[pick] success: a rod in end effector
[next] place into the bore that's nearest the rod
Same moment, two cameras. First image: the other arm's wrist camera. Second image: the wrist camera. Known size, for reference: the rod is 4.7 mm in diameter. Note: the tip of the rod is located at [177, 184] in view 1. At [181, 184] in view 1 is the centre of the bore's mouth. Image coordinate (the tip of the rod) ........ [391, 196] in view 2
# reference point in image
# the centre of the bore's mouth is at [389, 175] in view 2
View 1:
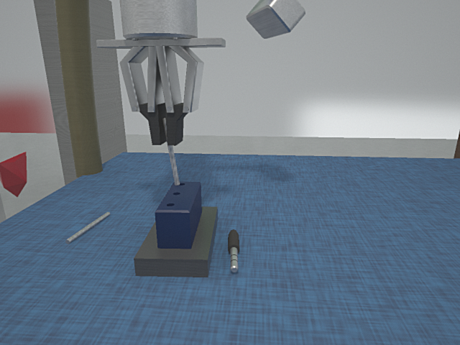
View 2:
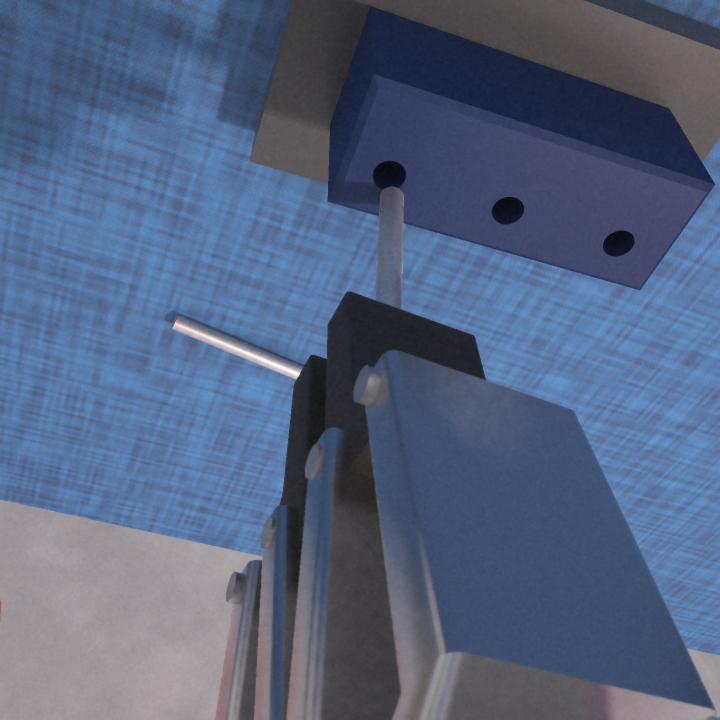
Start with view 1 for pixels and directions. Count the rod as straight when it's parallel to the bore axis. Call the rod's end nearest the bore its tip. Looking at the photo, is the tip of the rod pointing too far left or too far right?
It's pointing too far right.

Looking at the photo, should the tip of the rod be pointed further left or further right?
It should be pointed further left.

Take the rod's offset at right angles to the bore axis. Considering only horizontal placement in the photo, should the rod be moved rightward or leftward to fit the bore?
It should be moved rightward.

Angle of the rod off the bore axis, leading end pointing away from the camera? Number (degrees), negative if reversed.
-3

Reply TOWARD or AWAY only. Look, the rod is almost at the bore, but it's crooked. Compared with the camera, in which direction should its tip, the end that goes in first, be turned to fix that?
AWAY

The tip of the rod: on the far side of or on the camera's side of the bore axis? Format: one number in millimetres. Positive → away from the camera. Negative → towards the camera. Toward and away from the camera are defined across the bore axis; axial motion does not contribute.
-1.1

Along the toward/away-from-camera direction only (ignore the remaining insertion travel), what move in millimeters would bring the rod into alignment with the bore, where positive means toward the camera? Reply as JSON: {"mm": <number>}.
{"mm": -1.1}

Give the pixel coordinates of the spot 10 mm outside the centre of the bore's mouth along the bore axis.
[181, 174]

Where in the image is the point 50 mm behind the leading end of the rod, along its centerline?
[167, 134]

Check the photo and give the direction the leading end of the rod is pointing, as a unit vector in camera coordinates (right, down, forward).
[0.13, 0.95, 0.28]

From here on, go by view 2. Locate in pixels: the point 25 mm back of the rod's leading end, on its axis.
[388, 285]

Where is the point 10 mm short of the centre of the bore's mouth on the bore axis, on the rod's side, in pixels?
[391, 203]

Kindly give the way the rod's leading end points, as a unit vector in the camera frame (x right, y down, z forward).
[0.05, -0.76, 0.65]

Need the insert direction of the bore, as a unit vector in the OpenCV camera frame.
[-0.01, -0.68, 0.73]

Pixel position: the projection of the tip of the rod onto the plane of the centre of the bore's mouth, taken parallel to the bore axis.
[391, 195]

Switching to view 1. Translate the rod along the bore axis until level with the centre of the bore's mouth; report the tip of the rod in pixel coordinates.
[177, 184]

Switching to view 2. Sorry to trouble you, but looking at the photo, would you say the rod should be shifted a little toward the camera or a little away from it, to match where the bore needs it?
toward
